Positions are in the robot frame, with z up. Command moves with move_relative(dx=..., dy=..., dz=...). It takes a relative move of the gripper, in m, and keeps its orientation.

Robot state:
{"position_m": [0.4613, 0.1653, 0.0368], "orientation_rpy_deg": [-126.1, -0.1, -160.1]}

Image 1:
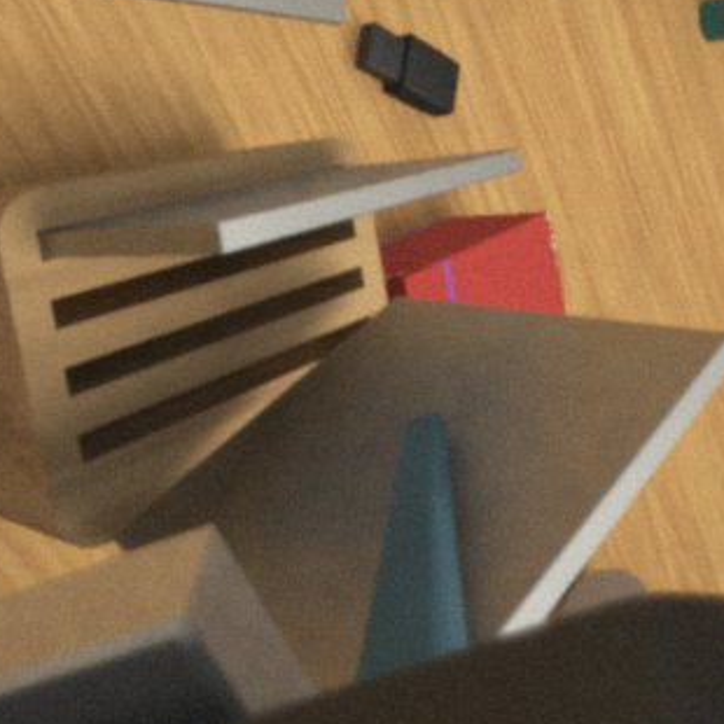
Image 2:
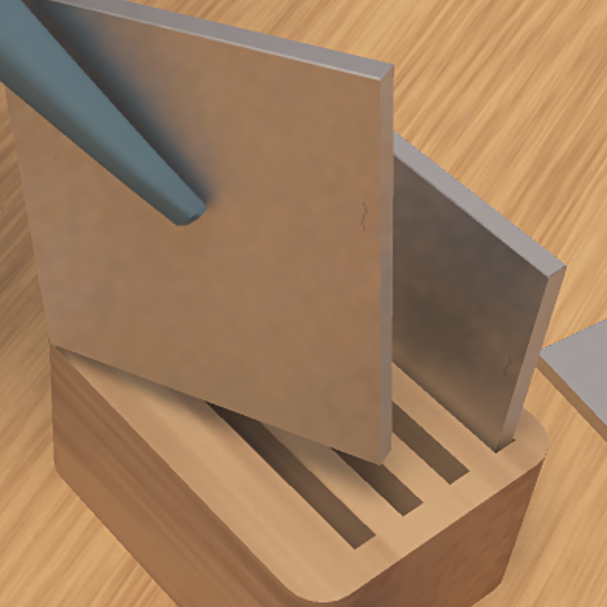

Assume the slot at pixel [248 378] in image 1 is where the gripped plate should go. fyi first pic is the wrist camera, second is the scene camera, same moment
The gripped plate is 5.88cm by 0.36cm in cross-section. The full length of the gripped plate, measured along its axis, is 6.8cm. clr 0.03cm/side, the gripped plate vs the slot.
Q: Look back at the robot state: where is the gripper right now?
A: [0.4613, 0.1653, 0.0368]
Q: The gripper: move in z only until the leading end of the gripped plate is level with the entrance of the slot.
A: move_relative(dx=0.0000, dy=0.0000, dz=-0.0075)
